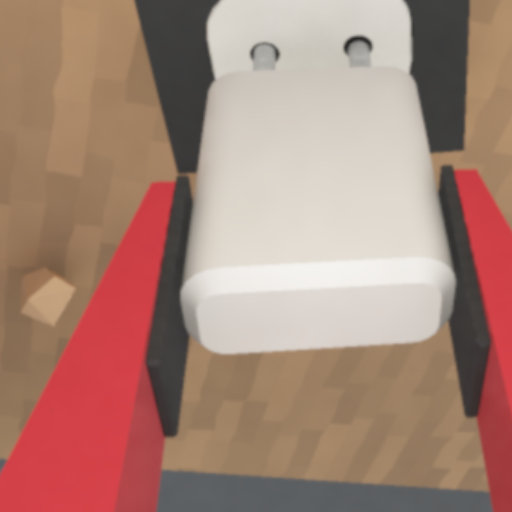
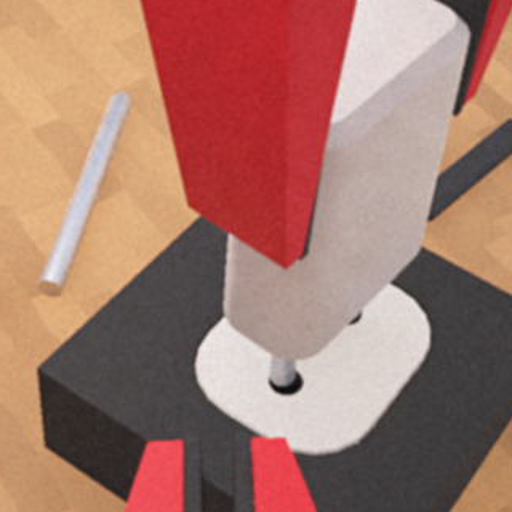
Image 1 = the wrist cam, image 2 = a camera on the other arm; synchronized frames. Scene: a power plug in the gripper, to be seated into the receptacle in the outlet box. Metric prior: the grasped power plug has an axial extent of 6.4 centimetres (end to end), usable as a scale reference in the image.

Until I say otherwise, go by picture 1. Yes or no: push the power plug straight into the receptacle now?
No. Twist the power plug 3 degrees anticlockwise, as seen from its back end. Then push it straight in.
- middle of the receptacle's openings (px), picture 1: (311, 50)
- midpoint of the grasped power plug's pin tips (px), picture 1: (311, 49)
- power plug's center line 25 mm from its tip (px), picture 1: (314, 131)
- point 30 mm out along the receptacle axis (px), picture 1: (314, 153)
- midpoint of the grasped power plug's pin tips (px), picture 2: (315, 343)
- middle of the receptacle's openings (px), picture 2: (316, 345)
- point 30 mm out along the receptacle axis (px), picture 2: (337, 228)
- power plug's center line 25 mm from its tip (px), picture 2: (330, 245)
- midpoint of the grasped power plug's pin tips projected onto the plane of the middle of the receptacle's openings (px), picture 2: (314, 344)
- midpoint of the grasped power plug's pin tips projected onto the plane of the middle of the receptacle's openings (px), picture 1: (311, 49)

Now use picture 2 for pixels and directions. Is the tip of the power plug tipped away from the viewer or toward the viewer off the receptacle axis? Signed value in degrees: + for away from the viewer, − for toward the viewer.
-1

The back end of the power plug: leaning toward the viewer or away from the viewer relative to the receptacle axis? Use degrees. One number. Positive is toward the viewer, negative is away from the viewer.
-1
